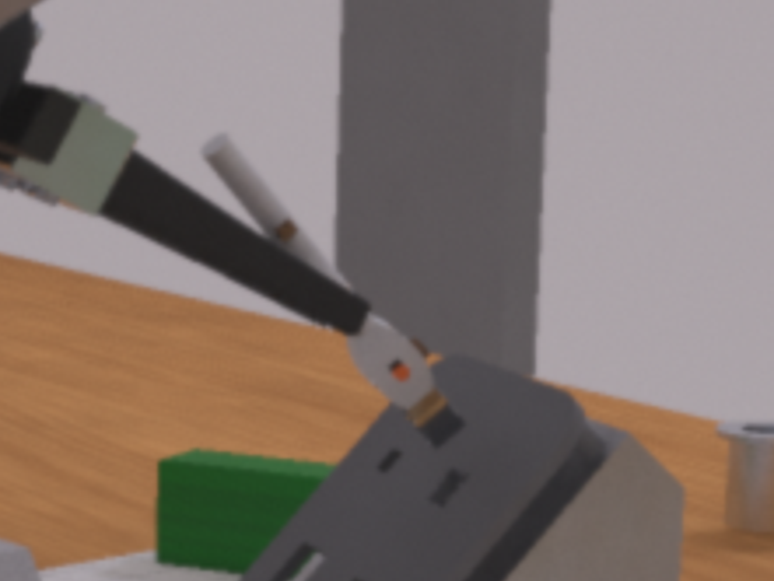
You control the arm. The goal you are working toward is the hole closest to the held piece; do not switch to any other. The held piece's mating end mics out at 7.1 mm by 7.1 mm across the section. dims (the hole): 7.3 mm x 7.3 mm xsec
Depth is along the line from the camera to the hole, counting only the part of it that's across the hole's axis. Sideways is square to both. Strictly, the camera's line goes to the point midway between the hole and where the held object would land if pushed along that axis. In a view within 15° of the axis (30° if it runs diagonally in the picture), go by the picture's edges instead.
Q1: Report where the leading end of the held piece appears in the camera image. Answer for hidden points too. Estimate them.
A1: [446, 432]
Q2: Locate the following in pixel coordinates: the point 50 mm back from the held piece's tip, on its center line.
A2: [279, 225]
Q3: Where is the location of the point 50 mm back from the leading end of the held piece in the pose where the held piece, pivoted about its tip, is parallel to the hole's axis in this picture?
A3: [255, 251]
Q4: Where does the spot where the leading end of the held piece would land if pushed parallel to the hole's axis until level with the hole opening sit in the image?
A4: [472, 457]
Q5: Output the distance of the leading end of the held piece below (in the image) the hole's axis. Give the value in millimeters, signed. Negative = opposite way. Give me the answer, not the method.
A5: -7.0
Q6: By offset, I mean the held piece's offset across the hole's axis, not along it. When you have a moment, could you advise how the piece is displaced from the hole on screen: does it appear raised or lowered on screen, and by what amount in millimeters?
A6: Raised, 7.0 mm
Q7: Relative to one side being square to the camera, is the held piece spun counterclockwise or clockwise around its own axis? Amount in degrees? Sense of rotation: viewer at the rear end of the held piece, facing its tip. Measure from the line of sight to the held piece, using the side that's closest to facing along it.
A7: Unclear from this view: probably between 12 deg clockwise and 30 deg counterclockwise. I'd look again from closer, or from another side.
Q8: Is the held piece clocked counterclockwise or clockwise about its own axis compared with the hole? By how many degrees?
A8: Hard to tell from this view: somewhere between 14 deg clockwise and 28 deg counterclockwise. I'd look again from closer, or from another side.
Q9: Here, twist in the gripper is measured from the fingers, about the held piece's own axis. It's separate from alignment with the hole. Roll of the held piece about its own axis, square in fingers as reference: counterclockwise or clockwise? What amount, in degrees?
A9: Hard to tell from this view: probably between 45 deg clockwise and 3 deg clockwise. A closer look or another angle would help.
